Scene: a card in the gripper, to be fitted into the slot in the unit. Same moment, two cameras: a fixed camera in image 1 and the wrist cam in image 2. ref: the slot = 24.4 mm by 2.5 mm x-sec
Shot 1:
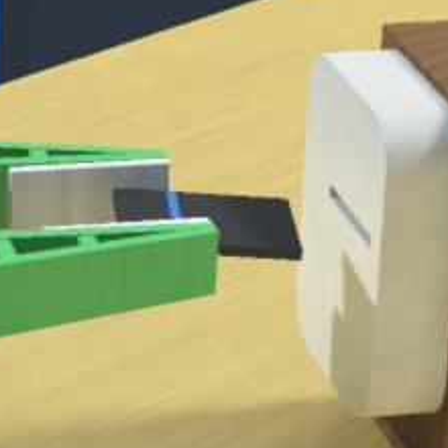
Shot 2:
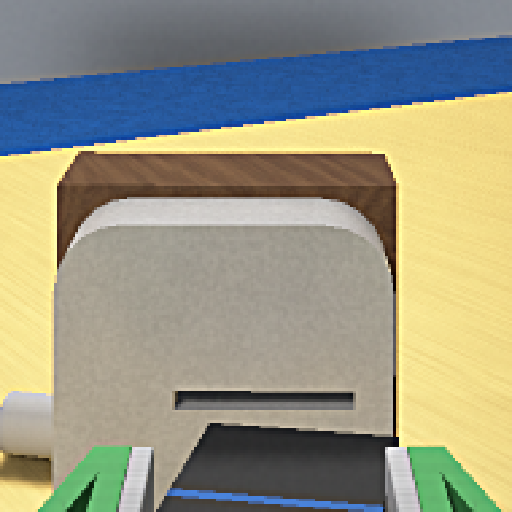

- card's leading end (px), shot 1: [295, 229]
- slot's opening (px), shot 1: [349, 215]
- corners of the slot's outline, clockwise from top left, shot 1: [330, 184], [371, 235], [370, 248], [329, 196]
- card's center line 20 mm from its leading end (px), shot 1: [183, 222]
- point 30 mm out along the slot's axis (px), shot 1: [188, 225]
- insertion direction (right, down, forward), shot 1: [0.98, -0.06, 0.18]
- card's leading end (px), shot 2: [303, 437]
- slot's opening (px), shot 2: [264, 400]
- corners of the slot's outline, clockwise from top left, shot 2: [174, 391], [354, 391], [354, 410], [174, 409]
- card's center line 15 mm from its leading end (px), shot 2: [283, 486]
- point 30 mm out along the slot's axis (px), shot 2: [263, 510]
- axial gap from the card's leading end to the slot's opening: 12 mm
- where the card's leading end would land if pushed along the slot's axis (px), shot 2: [300, 399]
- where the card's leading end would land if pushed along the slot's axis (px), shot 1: [358, 225]
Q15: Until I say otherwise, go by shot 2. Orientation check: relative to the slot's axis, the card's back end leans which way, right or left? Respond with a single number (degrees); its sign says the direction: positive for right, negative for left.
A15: -10.0
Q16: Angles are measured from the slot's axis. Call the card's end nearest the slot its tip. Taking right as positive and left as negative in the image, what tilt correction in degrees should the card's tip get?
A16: -10.0°
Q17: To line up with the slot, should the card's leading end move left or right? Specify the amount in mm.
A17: 5 mm left
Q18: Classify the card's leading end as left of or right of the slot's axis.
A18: right
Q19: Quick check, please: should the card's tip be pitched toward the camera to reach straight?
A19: Yes
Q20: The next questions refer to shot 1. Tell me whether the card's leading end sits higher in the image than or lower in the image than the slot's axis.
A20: lower
